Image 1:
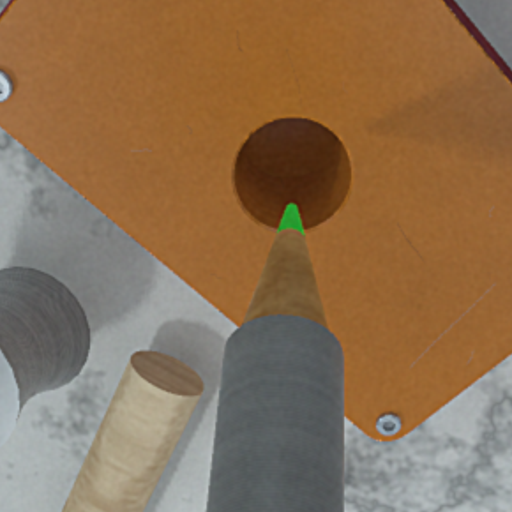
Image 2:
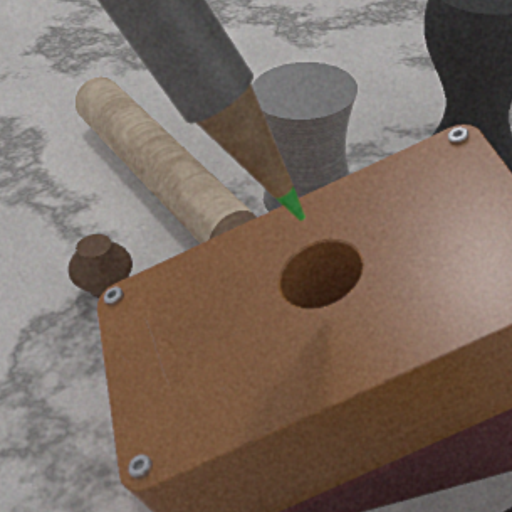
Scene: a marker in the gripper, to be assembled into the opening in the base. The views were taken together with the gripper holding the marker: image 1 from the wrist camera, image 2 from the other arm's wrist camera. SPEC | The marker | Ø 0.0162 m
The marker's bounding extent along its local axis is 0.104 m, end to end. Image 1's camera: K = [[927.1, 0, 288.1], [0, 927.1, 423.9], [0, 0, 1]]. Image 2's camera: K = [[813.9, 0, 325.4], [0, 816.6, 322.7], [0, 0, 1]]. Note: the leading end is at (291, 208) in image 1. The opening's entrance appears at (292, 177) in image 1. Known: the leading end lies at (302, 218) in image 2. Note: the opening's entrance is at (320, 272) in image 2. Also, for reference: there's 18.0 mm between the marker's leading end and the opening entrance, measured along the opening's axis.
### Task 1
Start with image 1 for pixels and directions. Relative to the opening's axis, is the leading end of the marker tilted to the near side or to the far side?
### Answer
Near side

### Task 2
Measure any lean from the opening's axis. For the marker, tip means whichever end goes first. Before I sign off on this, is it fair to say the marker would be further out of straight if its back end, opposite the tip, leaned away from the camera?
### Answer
Yes

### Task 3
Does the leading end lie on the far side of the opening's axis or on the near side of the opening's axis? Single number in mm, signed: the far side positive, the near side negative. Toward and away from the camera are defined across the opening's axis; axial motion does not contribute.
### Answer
-1.8

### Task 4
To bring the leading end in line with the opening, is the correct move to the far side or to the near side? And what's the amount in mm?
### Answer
1.8 mm to the far side

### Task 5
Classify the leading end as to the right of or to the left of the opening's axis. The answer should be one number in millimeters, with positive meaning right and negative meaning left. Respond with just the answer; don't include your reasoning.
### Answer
-0.6

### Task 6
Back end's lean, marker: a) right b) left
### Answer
b
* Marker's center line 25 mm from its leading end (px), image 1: (285, 321)
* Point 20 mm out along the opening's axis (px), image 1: (297, 223)
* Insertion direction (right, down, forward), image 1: [-0.03, -0.58, 0.82]
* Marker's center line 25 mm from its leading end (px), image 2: (238, 125)
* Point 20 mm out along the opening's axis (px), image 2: (291, 213)
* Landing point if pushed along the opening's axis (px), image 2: (327, 271)
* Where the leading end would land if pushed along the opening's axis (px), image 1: (288, 167)
